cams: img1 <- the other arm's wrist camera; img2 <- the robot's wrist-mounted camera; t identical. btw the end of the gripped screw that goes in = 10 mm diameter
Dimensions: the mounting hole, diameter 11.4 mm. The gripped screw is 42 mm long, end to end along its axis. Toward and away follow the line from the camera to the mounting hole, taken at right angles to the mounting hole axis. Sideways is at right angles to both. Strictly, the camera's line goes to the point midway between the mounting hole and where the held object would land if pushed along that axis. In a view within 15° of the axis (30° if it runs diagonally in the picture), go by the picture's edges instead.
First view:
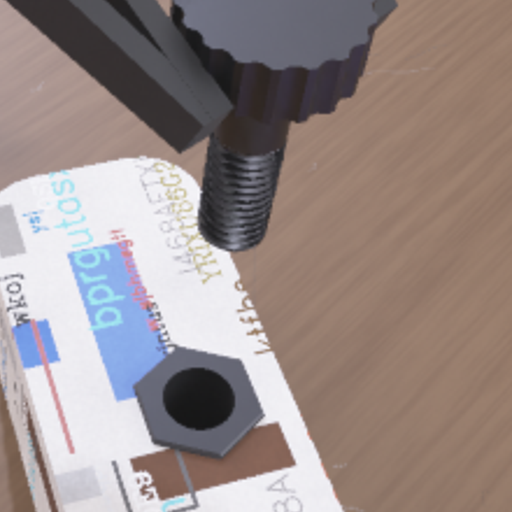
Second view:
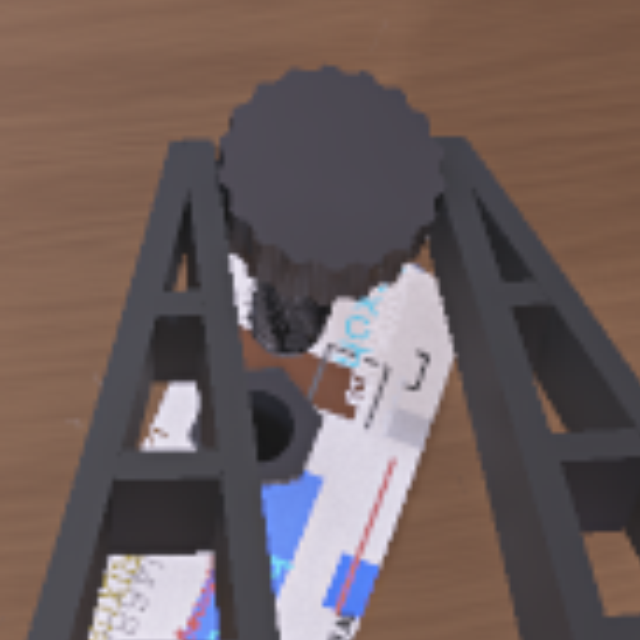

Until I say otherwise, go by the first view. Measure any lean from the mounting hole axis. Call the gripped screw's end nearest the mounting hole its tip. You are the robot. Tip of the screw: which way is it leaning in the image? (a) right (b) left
b

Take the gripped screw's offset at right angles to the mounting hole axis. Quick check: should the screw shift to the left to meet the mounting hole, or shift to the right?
It should shift to the left.
